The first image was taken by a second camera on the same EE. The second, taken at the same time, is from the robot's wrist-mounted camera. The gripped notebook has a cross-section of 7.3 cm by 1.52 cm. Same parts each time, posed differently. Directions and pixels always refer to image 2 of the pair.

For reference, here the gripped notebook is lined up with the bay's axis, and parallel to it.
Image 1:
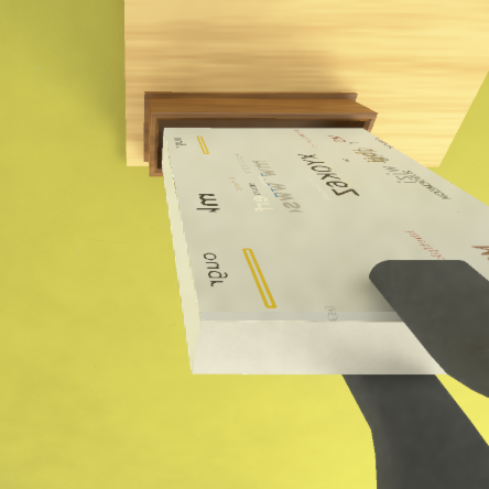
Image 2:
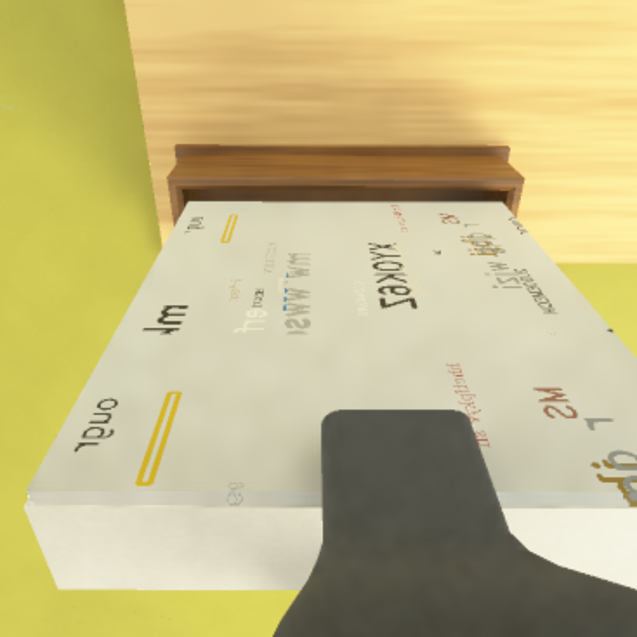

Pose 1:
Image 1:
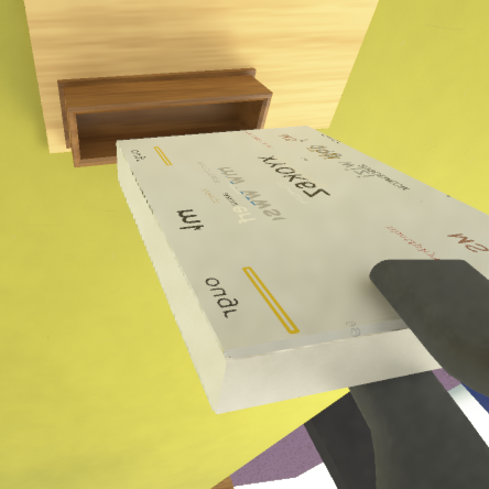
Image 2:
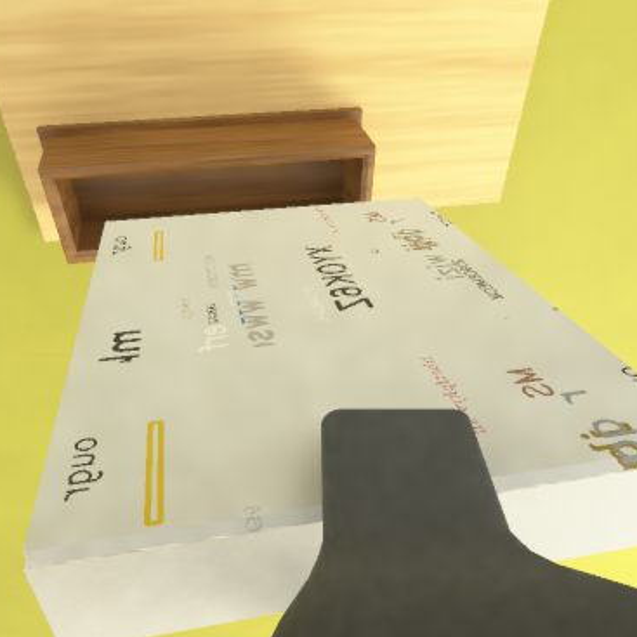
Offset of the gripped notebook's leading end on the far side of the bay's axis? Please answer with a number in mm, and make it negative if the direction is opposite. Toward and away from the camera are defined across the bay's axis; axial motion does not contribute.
+2.0

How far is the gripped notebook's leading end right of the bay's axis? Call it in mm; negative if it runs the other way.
+10.1

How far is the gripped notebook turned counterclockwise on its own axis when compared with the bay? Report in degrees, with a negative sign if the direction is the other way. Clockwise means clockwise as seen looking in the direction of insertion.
0

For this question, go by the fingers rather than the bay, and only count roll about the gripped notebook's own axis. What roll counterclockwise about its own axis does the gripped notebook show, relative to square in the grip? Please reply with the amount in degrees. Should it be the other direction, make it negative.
+1
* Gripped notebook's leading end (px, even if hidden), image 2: (270, 239)
